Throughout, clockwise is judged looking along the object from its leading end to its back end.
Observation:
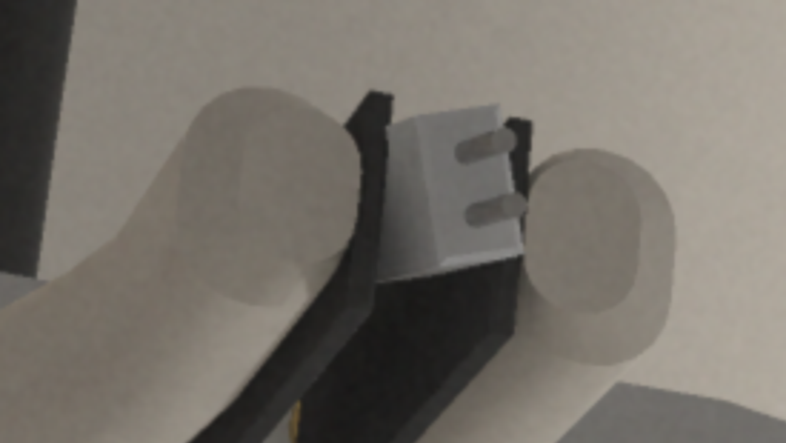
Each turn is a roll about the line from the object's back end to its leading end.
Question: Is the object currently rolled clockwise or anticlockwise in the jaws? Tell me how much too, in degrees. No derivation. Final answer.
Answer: Anticlockwise, 18 degrees

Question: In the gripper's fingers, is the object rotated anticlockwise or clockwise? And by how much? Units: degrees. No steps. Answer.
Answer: Anticlockwise, 18 degrees
